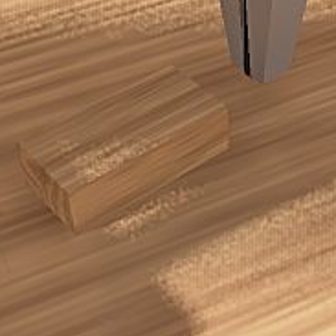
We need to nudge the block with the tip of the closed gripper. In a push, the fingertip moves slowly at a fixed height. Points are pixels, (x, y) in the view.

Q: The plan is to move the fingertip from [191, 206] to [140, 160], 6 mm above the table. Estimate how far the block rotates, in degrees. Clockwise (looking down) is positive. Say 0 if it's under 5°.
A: 0
